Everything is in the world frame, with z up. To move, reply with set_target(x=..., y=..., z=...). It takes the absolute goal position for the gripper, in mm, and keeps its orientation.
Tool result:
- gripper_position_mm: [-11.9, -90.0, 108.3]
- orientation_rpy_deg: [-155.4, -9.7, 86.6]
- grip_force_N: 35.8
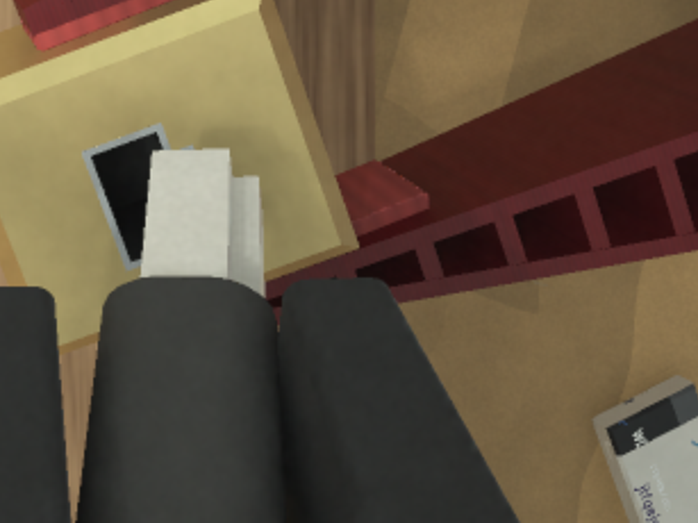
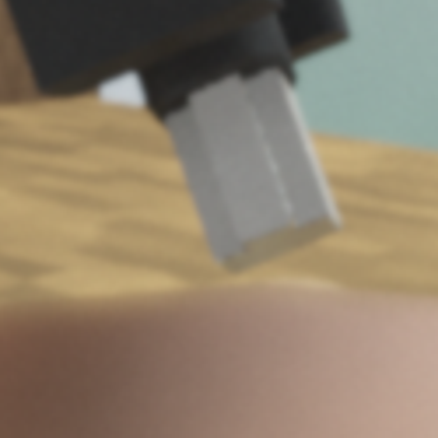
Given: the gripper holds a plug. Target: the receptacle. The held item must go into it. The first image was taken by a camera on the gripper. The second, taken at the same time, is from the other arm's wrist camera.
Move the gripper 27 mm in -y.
set_target(x=-11.9, y=-117.0, z=108.3)
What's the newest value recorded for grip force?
35.8 N
